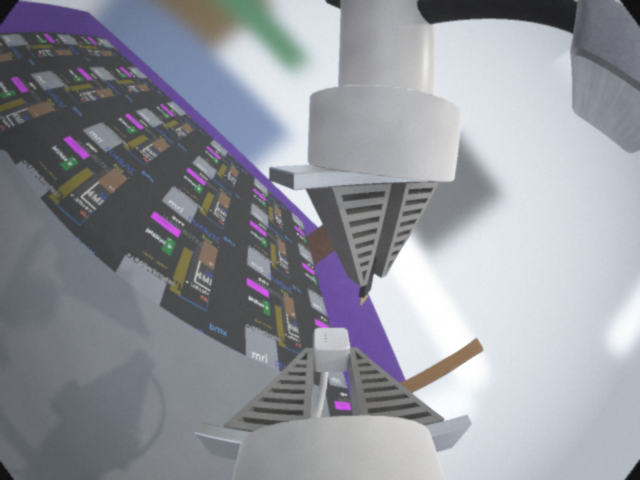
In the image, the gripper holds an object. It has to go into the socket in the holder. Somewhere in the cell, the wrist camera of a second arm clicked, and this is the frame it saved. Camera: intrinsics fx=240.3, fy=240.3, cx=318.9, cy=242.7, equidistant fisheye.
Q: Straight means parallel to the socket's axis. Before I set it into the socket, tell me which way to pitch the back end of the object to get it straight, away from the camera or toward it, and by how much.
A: Away from the camera by 10°

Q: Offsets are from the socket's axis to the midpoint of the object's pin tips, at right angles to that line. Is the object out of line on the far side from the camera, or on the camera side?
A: On the far side from the camera, 25.7 mm.

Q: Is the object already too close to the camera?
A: No

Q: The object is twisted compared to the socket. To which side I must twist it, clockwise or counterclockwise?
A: Counterclockwise

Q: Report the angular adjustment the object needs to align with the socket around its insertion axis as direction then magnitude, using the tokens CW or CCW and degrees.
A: CCW 34

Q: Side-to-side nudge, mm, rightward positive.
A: -20.8 mm

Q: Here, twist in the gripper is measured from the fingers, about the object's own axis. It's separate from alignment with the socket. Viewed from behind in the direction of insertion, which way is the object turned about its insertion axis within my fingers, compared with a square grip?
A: Anticlockwise

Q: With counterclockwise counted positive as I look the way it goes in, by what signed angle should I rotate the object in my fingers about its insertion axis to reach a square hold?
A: -23°
